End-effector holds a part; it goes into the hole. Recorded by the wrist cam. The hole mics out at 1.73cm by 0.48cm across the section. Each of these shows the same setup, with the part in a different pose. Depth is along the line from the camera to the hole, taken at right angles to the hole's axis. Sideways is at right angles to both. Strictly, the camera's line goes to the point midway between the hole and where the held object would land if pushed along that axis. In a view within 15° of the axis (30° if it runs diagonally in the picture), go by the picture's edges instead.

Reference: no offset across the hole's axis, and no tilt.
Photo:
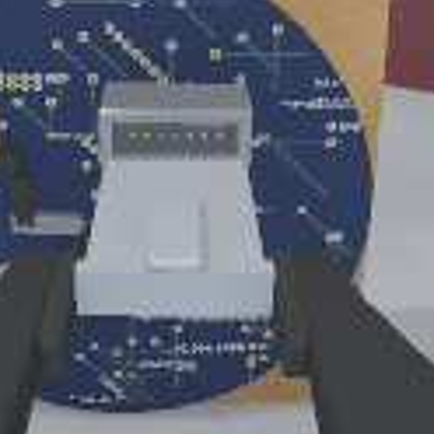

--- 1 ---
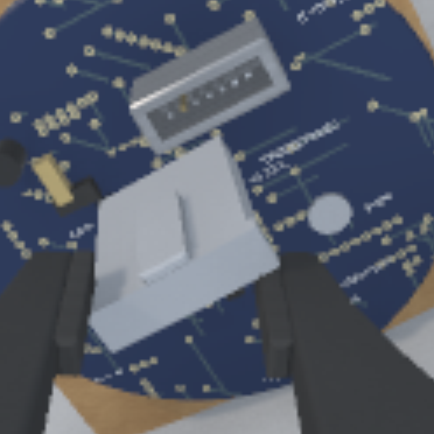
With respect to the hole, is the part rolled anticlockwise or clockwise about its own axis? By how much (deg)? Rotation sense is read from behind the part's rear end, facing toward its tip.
anticlockwise, 2°
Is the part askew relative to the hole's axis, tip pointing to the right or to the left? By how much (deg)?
left, 4°
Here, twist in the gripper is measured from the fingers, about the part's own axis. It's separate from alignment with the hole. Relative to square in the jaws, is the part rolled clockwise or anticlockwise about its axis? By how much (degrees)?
anticlockwise, 31°
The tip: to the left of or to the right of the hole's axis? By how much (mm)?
left, 5.7 mm
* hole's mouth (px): (209, 99)
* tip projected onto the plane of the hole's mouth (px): (168, 142)

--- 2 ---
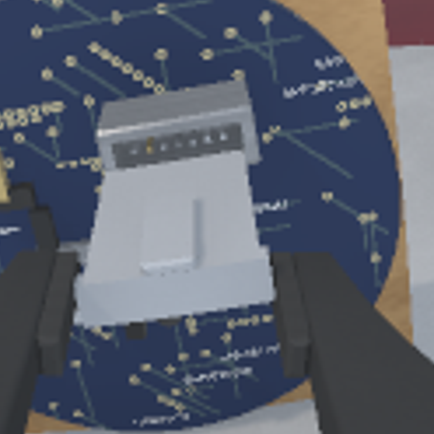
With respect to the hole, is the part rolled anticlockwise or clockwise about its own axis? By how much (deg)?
0°
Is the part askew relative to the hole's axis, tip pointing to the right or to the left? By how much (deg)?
0°
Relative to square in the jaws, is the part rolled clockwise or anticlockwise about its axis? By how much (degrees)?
anticlockwise, 11°
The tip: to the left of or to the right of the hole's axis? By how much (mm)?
left, 0.1 mm
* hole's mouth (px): (178, 149)
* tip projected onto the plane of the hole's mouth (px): (177, 149)

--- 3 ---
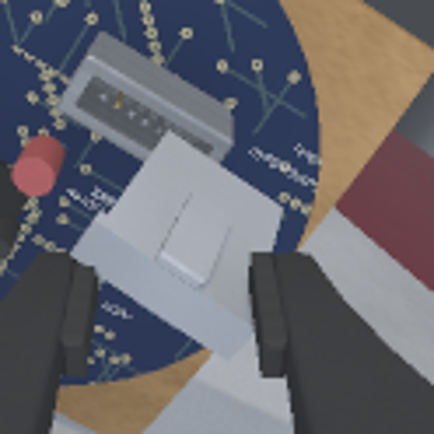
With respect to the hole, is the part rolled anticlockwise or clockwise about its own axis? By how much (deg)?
0°
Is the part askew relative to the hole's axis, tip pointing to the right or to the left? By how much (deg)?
right, 11°
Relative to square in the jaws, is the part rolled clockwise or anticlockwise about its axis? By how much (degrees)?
clockwise, 32°
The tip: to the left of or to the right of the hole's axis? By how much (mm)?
right, 9.5 mm
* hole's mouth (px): (144, 126)
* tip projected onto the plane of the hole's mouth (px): (216, 175)

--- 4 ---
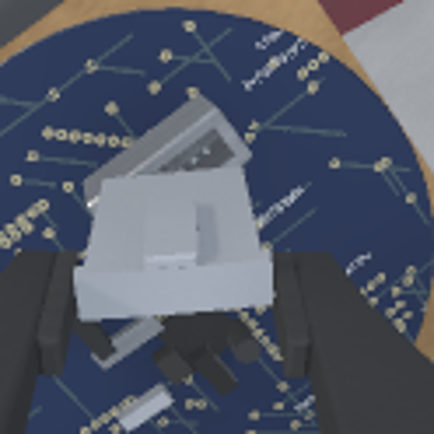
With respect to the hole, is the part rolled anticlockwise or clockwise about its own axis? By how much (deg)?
clockwise, 30°
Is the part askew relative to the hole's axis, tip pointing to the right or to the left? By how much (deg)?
right, 10°
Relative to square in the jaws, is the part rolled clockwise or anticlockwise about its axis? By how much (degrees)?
anticlockwise, 6°
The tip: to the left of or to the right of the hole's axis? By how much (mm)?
0.0 mm
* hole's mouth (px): (170, 182)
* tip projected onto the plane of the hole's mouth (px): (170, 182)

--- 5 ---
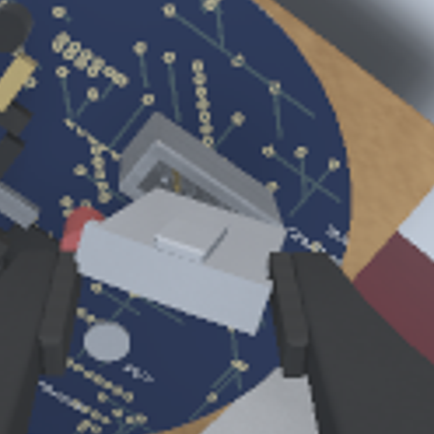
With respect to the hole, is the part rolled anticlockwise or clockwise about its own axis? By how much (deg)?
anticlockwise, 22°
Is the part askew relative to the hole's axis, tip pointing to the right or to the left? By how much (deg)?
right, 12°
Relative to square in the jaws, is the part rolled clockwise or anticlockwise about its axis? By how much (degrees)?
clockwise, 16°
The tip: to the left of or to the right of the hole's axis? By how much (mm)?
right, 1.5 mm
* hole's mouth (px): (202, 210)
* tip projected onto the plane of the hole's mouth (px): (215, 214)
